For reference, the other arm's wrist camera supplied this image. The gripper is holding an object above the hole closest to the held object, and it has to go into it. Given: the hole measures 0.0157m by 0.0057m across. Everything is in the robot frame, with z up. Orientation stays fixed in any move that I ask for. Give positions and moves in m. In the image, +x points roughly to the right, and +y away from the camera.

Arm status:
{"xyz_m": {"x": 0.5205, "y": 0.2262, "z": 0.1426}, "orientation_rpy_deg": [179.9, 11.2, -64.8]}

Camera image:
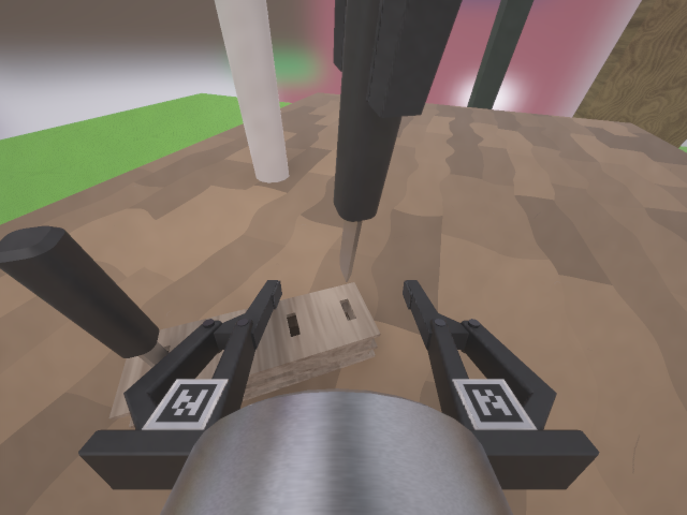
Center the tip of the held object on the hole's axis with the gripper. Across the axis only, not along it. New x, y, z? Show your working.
Now at {"x": 0.5205, "y": 0.2262, "z": 0.1426}
Move by {"x": 0.0030, "y": 0.0016, "z": 0.0000}
x: 0.5205 + 0.0030 = 0.5235
y: 0.2262 + 0.0016 = 0.2278
z: 0.1426 + 0.0000 = 0.1426
=> {"x": 0.5235, "y": 0.2278, "z": 0.1426}

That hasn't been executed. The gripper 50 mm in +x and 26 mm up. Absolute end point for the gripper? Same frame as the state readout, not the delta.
{"x": 0.5705, "y": 0.2262, "z": 0.1686}
